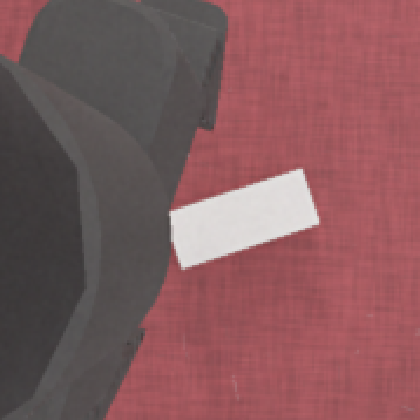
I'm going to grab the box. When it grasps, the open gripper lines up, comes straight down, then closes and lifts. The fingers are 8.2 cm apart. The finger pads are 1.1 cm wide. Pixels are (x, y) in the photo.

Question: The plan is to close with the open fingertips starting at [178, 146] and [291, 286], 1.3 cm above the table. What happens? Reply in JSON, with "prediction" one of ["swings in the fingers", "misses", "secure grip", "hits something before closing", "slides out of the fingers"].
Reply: {"prediction": "secure grip"}
